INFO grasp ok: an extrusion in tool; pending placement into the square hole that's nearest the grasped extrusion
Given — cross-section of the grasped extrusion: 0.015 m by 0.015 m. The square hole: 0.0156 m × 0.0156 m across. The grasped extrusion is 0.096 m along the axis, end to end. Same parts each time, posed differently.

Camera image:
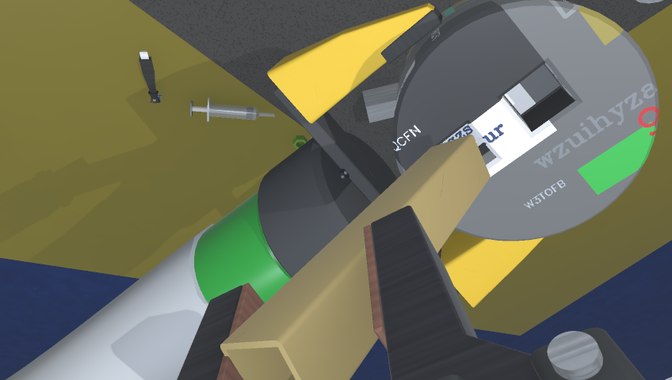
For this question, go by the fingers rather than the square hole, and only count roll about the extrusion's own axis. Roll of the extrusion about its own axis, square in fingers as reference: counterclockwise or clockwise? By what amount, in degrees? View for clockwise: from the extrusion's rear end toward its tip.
clockwise, 3°

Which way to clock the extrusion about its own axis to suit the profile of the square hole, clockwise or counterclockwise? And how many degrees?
counterclockwise, 15°

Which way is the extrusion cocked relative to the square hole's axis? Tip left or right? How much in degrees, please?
right, 21°
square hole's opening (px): [462, 156]
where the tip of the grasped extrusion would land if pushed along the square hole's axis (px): [456, 148]
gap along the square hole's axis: 0.013 m

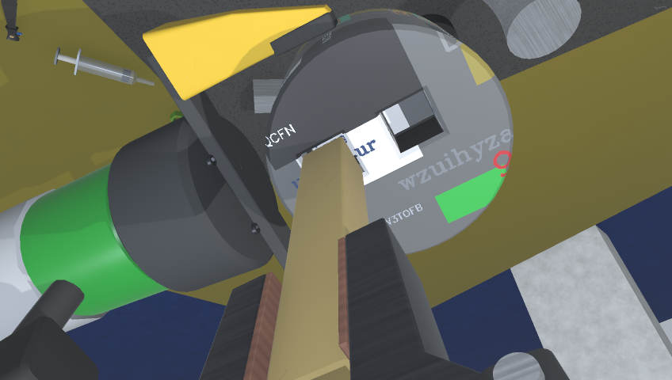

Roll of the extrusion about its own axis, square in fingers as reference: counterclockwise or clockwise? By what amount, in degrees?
0°

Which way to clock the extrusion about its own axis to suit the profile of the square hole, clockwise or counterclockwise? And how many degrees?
0°

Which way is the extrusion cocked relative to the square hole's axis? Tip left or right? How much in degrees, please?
0°

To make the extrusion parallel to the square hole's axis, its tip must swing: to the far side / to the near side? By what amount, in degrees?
0°
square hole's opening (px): [332, 164]
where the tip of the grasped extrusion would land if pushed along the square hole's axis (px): [332, 164]
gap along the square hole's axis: 0.000 m
